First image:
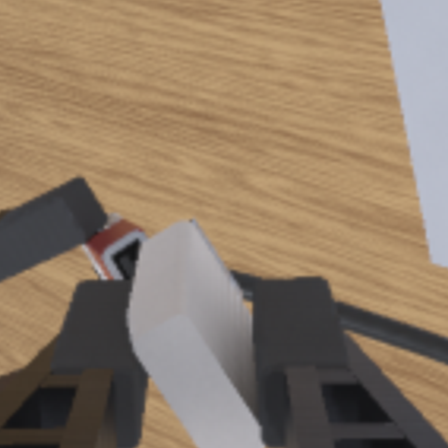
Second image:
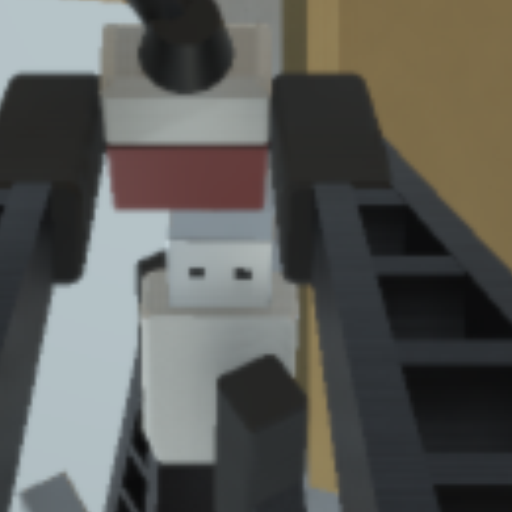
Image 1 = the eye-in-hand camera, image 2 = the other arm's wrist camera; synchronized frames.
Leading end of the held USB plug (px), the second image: (220, 225)
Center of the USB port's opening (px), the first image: (145, 282)
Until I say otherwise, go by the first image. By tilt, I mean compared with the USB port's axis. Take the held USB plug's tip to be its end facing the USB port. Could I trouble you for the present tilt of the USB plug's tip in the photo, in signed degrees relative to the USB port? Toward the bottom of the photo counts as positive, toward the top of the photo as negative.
-9°
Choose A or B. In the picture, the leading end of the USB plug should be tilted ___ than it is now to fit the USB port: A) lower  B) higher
A
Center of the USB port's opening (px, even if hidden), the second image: (188, 176)
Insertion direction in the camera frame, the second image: [0.00, -0.57, -0.82]
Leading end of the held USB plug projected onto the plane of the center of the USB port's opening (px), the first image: (165, 242)
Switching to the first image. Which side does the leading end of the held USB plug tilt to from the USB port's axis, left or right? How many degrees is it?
Right, 14 degrees
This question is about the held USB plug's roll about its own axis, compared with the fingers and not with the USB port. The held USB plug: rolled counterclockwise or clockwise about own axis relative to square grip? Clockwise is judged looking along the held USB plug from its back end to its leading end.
Counterclockwise
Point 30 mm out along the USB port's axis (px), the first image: (193, 318)
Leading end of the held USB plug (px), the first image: (204, 264)
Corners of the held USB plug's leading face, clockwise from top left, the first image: (164, 234), (194, 216), (243, 293), (213, 310)
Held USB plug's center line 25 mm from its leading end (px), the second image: (218, 361)
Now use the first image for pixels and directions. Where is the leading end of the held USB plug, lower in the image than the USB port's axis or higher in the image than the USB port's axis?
Higher
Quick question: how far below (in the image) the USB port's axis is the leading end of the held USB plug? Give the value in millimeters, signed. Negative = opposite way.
-6
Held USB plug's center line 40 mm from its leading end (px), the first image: (200, 386)
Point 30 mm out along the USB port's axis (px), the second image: (191, 292)
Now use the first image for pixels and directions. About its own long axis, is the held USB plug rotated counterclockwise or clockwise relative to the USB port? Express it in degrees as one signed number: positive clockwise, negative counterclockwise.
-1
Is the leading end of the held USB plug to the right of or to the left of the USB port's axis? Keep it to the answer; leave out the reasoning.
Right
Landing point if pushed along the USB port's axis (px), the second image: (222, 126)
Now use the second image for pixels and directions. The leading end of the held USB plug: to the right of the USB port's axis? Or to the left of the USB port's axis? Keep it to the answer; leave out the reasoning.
Right
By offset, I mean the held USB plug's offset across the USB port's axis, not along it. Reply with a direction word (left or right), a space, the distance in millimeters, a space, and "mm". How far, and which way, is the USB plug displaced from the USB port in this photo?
right 3 mm
